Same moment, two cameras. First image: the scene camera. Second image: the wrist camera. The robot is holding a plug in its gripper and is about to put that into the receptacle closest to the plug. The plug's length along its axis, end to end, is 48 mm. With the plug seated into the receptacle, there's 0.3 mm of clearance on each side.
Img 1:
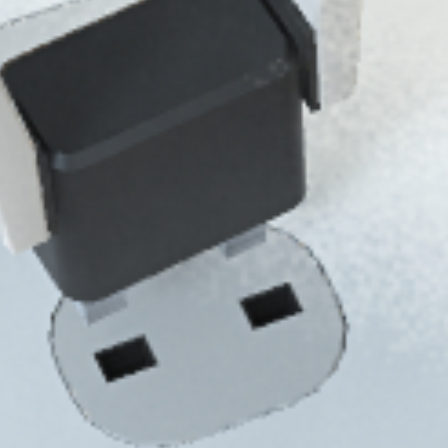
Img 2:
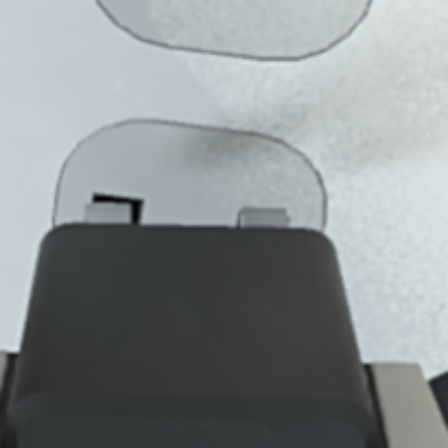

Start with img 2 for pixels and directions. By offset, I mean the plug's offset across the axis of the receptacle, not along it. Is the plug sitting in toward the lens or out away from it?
in
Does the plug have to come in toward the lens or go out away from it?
out
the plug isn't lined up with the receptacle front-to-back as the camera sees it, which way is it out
forward, toward the camera
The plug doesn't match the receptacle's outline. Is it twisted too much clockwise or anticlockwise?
anticlockwise
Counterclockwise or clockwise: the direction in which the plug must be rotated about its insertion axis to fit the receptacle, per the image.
clockwise
